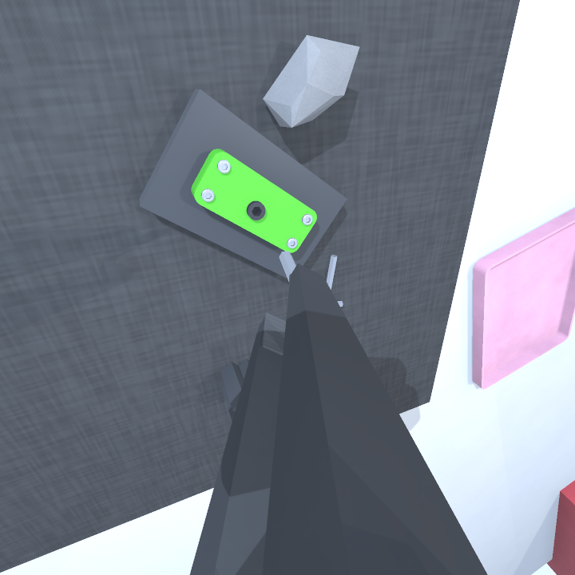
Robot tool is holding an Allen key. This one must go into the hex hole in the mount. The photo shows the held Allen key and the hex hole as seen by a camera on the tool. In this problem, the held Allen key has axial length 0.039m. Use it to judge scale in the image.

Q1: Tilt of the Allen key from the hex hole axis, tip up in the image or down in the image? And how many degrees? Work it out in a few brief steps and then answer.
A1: Tip at (285, 255)
10 mm back along its center line: (291, 270)
If it were straight, that would be at (295, 267)
The difference has a component of 2.8 px down in the image
At about 2.62 px/mm, that's 2.8 / 2.62 = 1.1 mm
Its back end leans asin(1.1 / 10) = 6° that way, so its tip points up in the image
=> 6° up

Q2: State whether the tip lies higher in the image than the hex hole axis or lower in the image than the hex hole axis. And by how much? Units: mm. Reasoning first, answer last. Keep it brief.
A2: Tip at (285, 255), hex hole at (256, 211)
Gap along the axis ≈ 47.5 mm
Pushed straight in, it lands at (249, 217)
Its miss has a component of 4.8 px down in the image
Scale that way ≈ 2.06 px/mm
Offset = 4.8 / 2.06 = 2.3 mm
=> 2.3 mm lower

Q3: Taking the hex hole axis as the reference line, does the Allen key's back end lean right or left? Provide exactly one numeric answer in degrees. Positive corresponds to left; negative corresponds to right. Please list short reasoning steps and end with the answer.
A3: Tip at (285, 255)
10 mm back along its center line: (291, 270)
If it were straight, that would be at (295, 267)
The difference has a component of 3.9 px left
At about 2.75 px/mm, that's 3.9 / 2.75 = 1.4 mm
Its back end leans asin(1.4 / 10) = 8° that way, so its tip points right
=> 8

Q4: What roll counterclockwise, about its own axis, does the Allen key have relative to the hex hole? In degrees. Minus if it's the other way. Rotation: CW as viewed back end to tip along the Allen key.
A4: 8

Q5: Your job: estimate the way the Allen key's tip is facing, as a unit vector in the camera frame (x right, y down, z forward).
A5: [-0.22, -0.58, 0.78]
